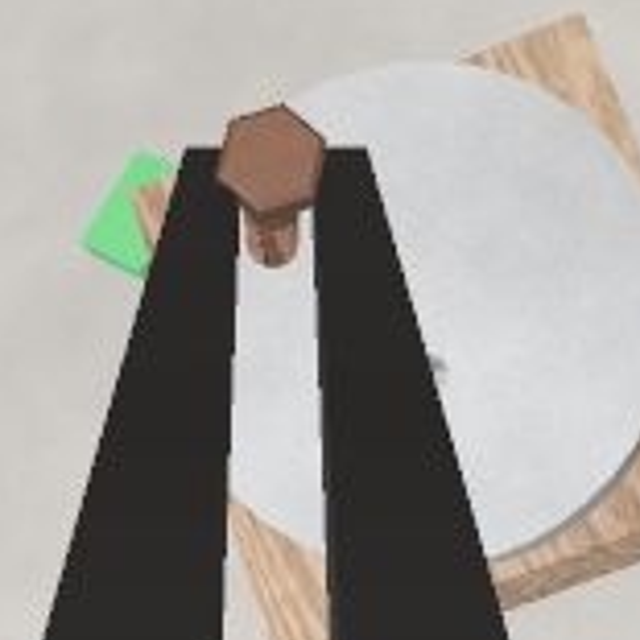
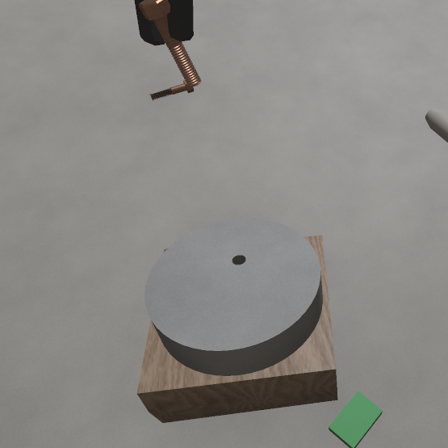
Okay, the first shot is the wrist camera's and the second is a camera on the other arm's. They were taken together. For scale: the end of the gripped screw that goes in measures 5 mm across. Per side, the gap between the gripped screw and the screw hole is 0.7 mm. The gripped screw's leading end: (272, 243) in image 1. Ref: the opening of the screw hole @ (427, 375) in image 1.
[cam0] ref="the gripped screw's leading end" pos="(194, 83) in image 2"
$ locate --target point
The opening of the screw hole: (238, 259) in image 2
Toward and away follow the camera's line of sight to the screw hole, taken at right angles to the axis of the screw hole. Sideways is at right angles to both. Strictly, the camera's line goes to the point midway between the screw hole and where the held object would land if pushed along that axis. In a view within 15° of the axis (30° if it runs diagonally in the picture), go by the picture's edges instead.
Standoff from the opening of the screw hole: 90.5 mm
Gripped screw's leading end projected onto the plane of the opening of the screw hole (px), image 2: (239, 260)
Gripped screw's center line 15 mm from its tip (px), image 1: (272, 200)
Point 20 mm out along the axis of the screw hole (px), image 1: (403, 355)

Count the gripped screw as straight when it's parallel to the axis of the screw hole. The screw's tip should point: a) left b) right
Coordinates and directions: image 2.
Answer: a

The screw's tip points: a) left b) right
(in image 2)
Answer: b

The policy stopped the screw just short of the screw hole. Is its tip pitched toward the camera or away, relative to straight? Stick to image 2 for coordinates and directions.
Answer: Its tip is pitched toward the camera.
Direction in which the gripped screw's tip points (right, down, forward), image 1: [0.00, 0.31, 0.95]
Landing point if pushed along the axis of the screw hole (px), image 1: (425, 375)
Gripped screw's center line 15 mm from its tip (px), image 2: (173, 41)
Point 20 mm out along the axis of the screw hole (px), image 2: (231, 229)

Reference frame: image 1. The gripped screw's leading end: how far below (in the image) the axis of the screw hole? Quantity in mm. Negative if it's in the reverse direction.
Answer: 0.0
